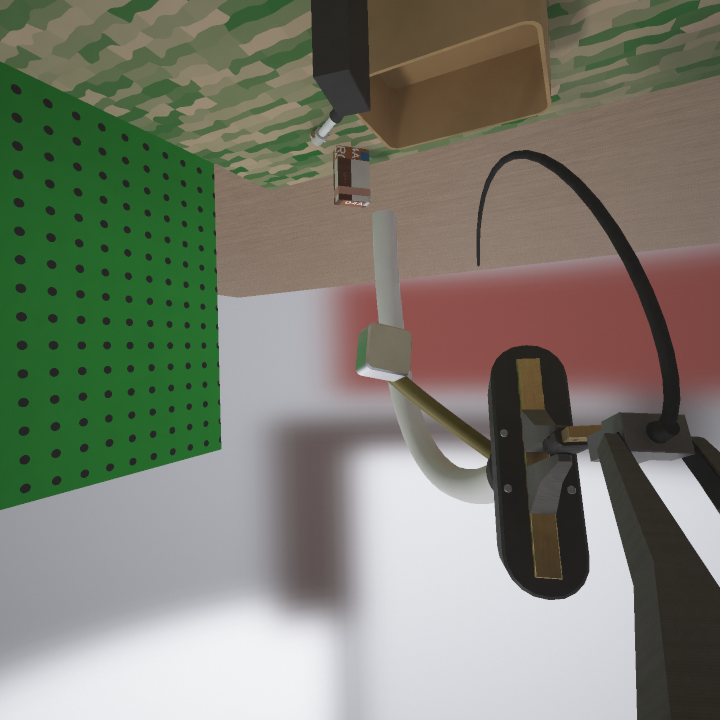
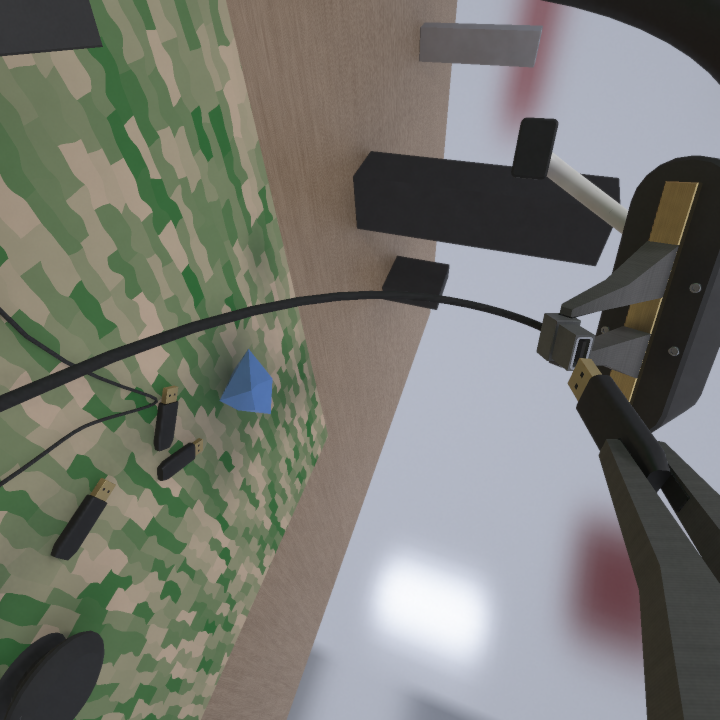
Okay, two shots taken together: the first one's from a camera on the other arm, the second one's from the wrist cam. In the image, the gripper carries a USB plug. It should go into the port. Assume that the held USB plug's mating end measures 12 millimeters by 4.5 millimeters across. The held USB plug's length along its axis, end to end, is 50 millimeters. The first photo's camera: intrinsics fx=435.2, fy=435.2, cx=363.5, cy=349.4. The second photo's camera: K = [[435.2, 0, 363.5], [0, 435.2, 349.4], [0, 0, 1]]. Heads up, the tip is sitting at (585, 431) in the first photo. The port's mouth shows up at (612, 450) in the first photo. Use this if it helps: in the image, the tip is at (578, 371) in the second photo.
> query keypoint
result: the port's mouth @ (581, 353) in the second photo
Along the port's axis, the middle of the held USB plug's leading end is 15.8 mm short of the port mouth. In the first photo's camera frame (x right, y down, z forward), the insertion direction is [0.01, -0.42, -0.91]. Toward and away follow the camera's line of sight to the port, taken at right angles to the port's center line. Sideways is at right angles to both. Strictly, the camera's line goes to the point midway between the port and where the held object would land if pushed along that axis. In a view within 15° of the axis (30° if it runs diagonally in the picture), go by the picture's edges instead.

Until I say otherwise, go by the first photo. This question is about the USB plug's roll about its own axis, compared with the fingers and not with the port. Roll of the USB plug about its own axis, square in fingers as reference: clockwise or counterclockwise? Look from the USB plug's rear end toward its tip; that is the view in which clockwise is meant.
clockwise

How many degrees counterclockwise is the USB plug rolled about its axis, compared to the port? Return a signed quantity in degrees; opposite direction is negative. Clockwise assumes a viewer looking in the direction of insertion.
-2.5

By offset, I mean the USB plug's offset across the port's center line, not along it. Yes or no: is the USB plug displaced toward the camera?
No

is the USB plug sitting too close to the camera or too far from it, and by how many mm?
too far from the camera, 5 mm

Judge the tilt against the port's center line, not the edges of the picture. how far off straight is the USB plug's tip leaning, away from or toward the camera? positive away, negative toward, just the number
-14.0°

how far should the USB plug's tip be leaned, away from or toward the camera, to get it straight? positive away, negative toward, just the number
+14.0°
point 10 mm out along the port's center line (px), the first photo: (597, 455)
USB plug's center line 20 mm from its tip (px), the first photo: (573, 438)
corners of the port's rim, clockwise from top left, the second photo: (579, 339), (590, 339), (583, 367), (572, 367)
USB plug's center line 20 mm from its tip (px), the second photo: (603, 409)
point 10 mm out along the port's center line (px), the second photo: (595, 363)
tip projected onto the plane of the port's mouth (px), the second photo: (557, 354)
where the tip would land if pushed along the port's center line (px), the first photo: (607, 420)

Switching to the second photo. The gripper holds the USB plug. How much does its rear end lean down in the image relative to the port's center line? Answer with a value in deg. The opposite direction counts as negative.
+13.8

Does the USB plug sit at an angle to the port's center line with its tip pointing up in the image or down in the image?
up

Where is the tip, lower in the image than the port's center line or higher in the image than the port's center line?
lower

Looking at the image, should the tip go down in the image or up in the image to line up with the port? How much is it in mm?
6 mm up
